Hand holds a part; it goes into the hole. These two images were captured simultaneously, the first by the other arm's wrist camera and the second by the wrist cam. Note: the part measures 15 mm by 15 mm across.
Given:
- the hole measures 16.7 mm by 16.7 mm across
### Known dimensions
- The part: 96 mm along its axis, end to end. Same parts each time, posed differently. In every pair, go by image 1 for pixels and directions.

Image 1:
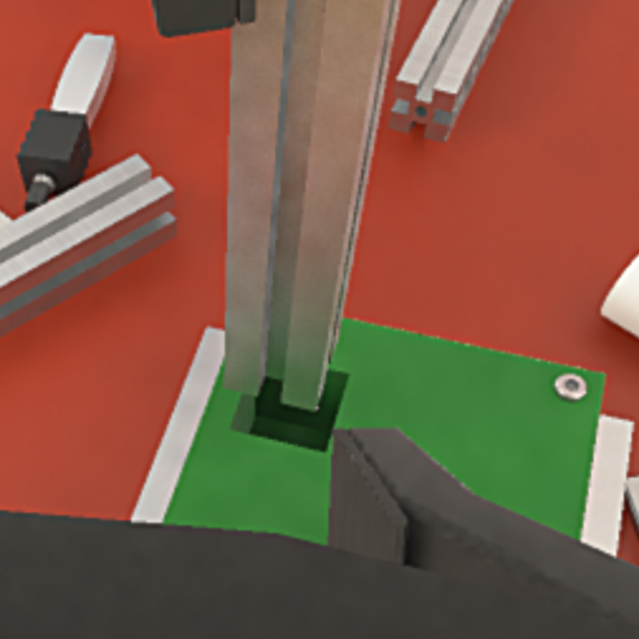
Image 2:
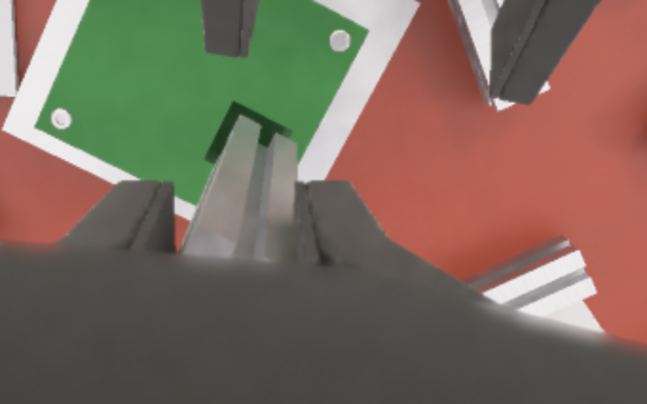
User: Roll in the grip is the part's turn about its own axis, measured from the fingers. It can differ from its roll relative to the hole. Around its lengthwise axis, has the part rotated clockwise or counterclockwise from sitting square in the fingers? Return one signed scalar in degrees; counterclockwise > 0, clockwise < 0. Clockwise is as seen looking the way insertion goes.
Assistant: -27

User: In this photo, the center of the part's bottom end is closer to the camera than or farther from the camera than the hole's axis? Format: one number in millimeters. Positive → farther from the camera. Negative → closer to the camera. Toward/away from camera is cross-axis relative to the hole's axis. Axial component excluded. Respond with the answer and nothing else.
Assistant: 0.3

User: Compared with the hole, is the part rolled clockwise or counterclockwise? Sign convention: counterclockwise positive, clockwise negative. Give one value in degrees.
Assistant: 0

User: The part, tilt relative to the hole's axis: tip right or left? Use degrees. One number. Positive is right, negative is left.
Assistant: -2
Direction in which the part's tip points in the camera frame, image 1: [0.03, 0.49, 0.87]

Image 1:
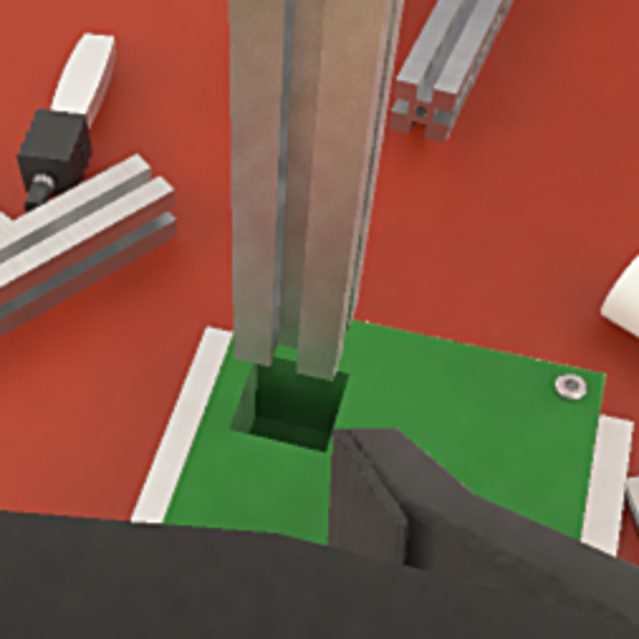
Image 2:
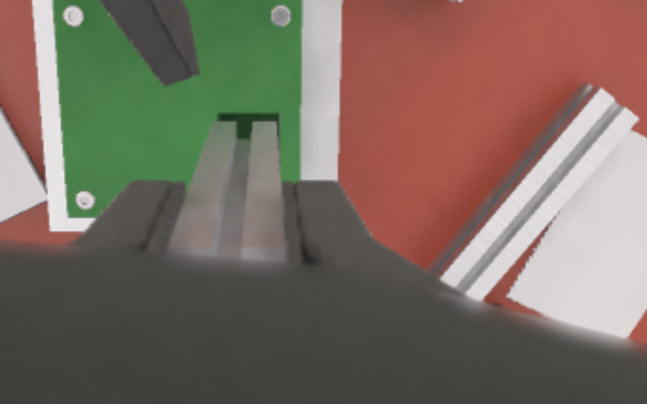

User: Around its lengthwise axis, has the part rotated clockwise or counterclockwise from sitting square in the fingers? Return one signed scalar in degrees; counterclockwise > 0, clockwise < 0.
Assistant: 0

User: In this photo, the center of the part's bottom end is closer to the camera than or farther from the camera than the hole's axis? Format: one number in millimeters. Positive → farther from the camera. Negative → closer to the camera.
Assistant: -2.4

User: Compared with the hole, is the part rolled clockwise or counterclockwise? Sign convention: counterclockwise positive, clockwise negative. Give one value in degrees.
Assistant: 0

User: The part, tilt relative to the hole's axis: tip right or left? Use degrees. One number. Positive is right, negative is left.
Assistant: 0
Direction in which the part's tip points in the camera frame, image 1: [0.06, 0.49, 0.87]

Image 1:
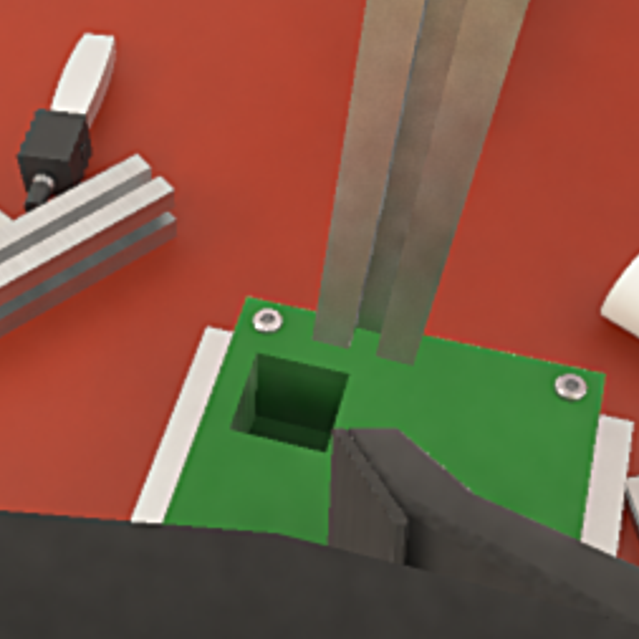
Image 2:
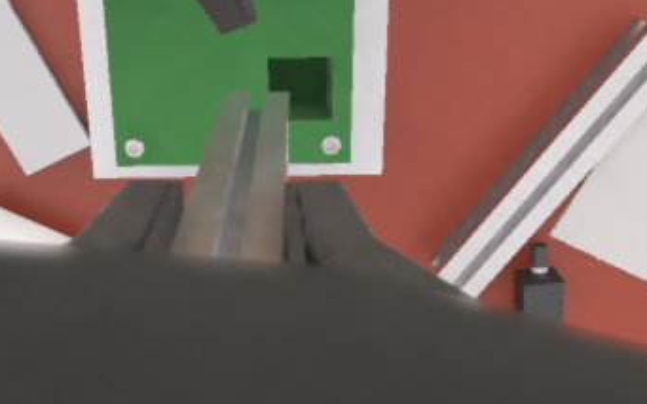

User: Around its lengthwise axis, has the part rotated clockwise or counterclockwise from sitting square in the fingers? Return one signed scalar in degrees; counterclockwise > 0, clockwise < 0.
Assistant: 0

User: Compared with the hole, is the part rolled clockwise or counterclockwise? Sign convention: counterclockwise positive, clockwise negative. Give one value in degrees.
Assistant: -1

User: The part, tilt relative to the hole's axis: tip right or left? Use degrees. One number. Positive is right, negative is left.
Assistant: -2
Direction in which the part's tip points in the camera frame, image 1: [0.02, 0.49, 0.87]

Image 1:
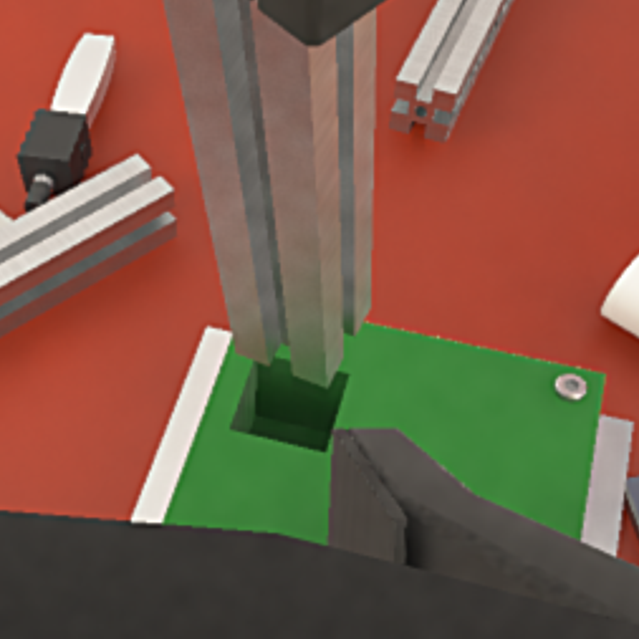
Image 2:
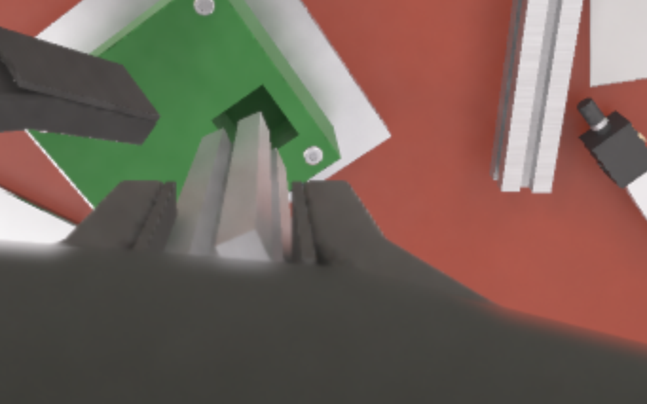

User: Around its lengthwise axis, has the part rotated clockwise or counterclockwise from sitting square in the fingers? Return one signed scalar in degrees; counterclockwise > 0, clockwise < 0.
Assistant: 24

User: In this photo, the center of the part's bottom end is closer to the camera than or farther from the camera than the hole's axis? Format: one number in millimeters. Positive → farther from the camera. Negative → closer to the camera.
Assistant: -2.2

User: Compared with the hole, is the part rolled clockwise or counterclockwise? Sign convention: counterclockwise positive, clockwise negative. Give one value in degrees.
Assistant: -11

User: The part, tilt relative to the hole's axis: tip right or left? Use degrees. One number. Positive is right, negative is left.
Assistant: 5
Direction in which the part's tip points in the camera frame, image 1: [0.16, 0.42, 0.89]

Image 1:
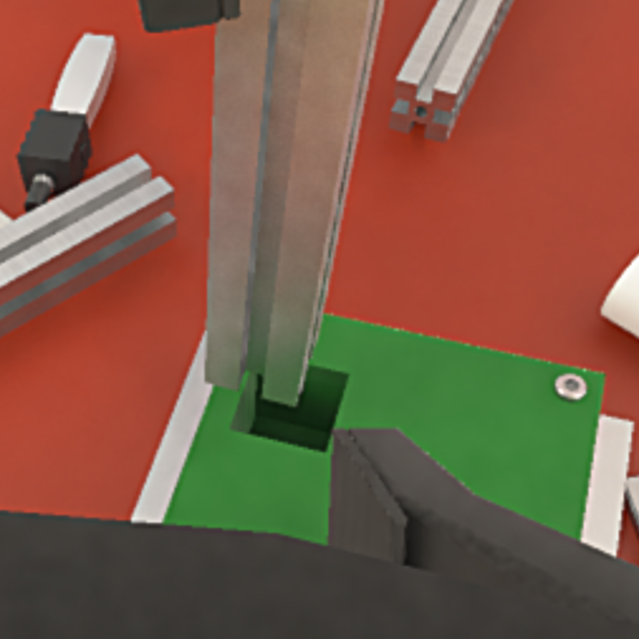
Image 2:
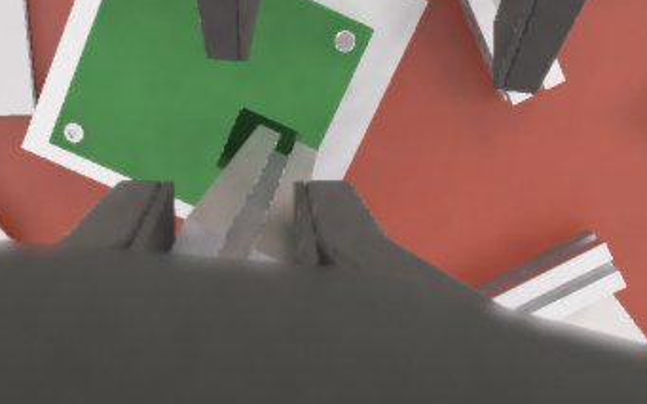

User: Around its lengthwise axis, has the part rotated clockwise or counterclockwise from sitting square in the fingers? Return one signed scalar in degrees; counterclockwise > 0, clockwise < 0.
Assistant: -24

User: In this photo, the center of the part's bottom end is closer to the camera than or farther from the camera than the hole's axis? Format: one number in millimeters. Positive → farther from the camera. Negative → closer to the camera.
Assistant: 0.9

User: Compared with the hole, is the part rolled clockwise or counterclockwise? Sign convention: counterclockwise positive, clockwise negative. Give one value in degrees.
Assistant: 0

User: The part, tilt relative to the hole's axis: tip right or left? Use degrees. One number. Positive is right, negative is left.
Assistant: -3
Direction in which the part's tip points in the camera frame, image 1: [0.01, 0.48, 0.88]

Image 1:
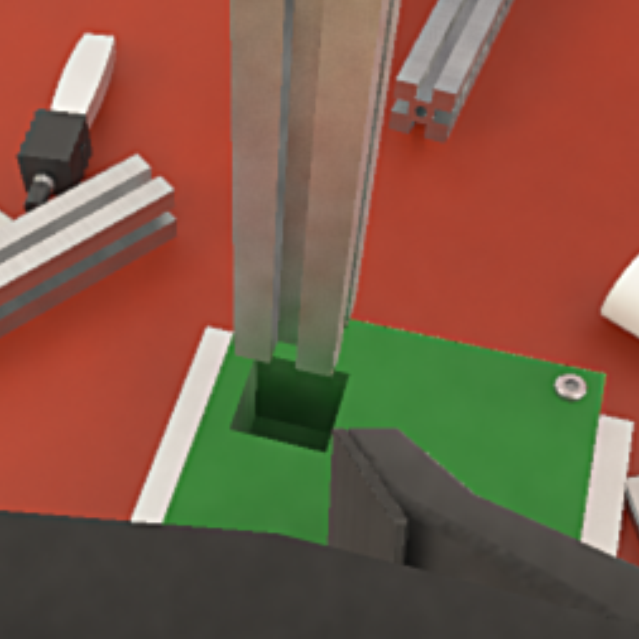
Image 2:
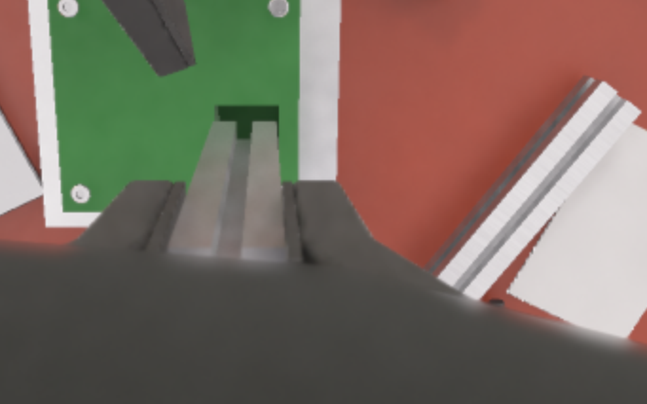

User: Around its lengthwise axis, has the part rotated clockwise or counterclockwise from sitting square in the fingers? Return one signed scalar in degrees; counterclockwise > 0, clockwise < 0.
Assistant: 0

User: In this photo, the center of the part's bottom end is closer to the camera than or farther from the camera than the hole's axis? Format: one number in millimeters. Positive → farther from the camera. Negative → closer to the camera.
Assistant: 0.0

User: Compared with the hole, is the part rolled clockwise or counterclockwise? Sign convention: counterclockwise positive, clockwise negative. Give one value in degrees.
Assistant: 0

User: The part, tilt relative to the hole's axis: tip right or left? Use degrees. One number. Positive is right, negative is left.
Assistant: 0
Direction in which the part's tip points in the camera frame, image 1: [0.06, 0.49, 0.87]
